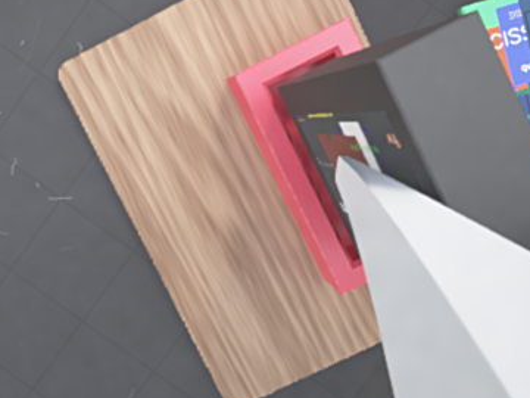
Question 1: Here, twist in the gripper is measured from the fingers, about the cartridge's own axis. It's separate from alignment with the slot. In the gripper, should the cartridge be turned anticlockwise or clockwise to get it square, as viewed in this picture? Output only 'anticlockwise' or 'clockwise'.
clockwise
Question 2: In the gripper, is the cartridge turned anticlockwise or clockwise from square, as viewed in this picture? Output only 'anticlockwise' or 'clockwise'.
anticlockwise
